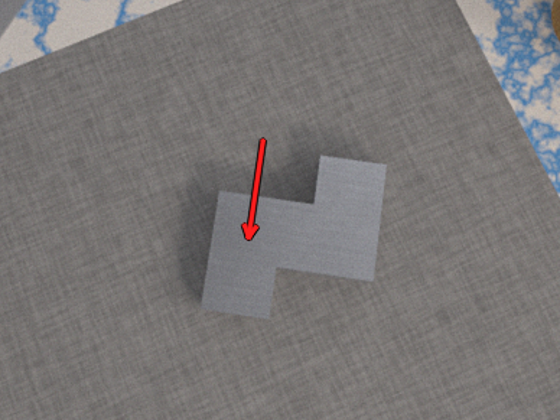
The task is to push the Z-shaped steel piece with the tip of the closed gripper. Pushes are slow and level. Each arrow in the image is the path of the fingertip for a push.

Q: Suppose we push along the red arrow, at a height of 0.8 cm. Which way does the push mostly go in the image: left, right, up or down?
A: down

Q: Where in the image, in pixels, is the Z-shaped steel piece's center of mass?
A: (294, 237)

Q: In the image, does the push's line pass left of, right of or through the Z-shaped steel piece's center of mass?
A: Left of it

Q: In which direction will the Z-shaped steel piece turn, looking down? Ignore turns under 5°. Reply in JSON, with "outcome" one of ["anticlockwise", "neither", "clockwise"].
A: {"outcome": "anticlockwise"}
